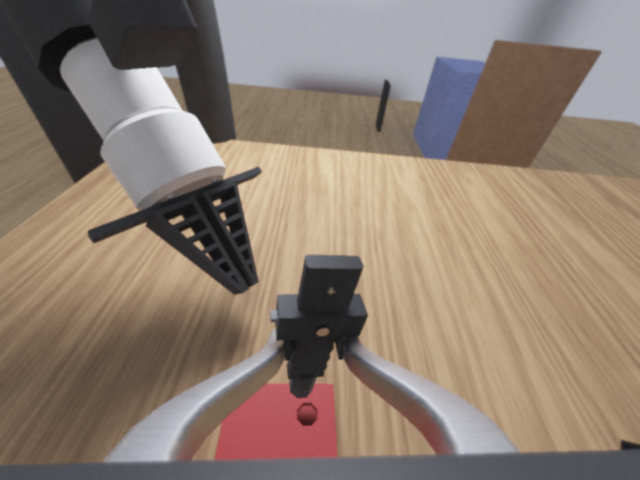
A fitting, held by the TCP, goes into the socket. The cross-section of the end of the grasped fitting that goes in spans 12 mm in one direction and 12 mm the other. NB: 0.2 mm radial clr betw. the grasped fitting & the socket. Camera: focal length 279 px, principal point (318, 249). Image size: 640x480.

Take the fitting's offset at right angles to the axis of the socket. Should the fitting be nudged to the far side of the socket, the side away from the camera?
No
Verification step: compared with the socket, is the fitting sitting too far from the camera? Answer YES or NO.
YES
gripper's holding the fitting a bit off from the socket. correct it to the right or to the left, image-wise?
to the right
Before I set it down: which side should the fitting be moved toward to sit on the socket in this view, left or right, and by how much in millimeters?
Right, 5.4 millimeters
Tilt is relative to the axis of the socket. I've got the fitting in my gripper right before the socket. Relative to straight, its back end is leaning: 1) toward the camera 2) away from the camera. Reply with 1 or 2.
2
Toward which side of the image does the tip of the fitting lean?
Left
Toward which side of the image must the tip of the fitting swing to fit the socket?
Right
